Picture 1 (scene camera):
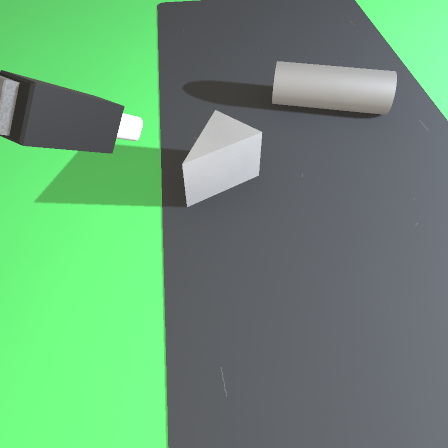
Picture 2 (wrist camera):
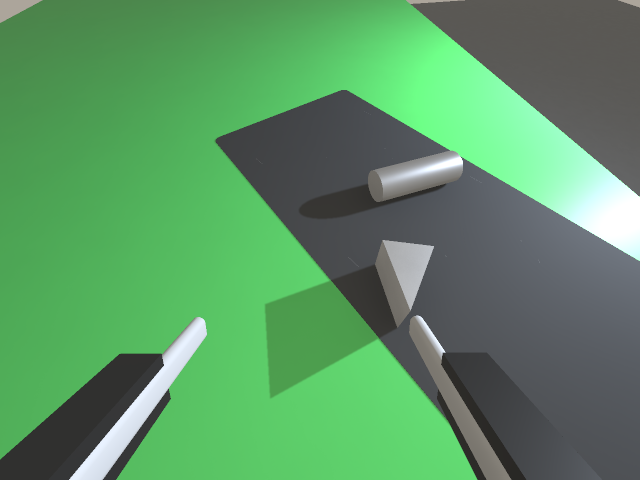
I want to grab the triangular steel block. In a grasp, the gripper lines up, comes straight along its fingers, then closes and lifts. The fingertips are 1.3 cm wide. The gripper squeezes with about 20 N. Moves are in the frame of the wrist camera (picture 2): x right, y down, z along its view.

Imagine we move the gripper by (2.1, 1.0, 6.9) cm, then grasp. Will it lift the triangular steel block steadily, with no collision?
No.

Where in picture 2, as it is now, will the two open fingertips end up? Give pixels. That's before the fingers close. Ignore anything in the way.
(270, 309) and (404, 308)

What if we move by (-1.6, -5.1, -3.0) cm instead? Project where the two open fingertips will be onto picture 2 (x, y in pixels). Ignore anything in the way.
(138, 229) and (394, 226)

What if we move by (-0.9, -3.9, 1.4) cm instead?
(202, 252) and (384, 250)

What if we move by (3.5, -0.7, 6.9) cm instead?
(287, 288) and (421, 287)

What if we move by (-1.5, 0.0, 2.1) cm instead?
(197, 314) and (371, 313)

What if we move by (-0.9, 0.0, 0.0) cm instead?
(190, 326) and (391, 324)

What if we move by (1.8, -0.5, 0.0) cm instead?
(240, 317) and (442, 315)

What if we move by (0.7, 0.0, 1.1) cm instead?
(226, 319) and (413, 317)

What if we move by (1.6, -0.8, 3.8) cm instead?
(254, 296) and (412, 295)
